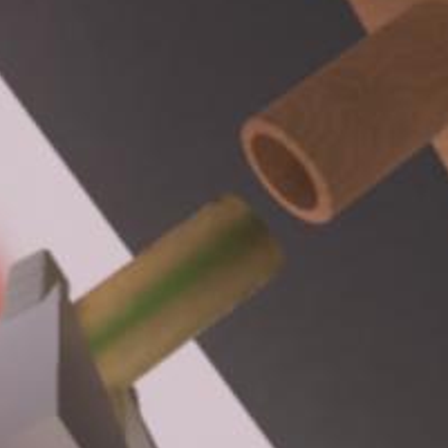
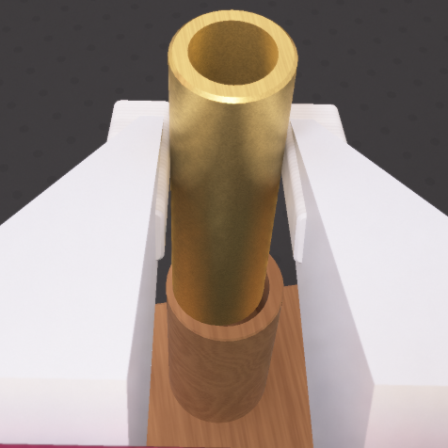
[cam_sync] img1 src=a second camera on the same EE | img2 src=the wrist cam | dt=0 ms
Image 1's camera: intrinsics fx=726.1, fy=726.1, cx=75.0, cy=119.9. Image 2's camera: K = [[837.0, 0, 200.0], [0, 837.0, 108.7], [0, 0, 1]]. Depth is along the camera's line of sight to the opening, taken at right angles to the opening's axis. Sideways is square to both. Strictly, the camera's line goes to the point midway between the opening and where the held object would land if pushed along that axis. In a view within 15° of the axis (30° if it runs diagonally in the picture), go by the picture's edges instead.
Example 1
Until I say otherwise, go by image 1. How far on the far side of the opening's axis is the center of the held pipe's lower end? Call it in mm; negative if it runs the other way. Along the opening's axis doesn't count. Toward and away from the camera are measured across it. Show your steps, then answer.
Image 1: tip at [251, 232], opening at [283, 172]
Image 2: tip at [218, 283], opening at [225, 284]
Let g be the gap along the axis, d the offset away from image 1's camera, and s the offset downward in image 1
s ≈ 5.8 mm
In image 1 it looks 12.3 mm out along the axis: 0.92 g + 0.4 d - 0.01 s = 12.3
In image 2 it looks -1.5 mm across the axis (right is positive): -0.55 d - 0.83 s = -1.5
Solving: g = 16.1 mm, d = -6.0 mm
So: -6.0
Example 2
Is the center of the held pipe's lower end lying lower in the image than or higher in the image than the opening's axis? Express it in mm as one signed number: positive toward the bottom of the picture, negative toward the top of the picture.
5.8
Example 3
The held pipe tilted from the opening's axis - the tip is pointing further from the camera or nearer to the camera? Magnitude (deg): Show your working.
If it were straight, the held pipe would be seen about 71° from end-on
It's seen about 72° from end-on
Its rear end leans 72 - 71 = 1° further from the camera, so its tip points nearer to the camera
So: 1° nearer
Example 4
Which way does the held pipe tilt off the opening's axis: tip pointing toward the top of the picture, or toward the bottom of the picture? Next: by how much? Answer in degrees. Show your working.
Tip at [251, 232]
30 mm back along its center line: [131, 320]
If it were straight, that would be at [133, 321]
The difference has a component of 1.5 px toward the top of the picture
At about 5.39 px/mm, that's 1.5 / 5.39 = 0.3 mm
Its rear end leans asin(0.3 / 30) = 1° that way, so its tip points toward the bottom of the picture
So: 1° down
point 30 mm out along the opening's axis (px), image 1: [174, 253]
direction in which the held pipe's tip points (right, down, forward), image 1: [0.82, -0.54, 0.20]
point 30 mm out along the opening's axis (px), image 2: [230, 212]
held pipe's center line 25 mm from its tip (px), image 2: [222, 215]
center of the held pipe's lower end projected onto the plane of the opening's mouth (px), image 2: [215, 318]
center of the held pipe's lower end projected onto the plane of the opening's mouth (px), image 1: [311, 187]
